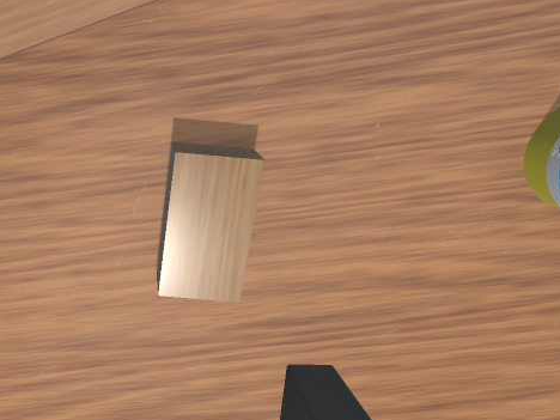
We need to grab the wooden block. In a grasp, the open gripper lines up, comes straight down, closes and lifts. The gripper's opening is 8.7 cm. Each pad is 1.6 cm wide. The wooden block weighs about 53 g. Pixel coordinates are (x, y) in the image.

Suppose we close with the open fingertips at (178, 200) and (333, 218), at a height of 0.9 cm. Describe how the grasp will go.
A finger hits the wooden block on the way in.
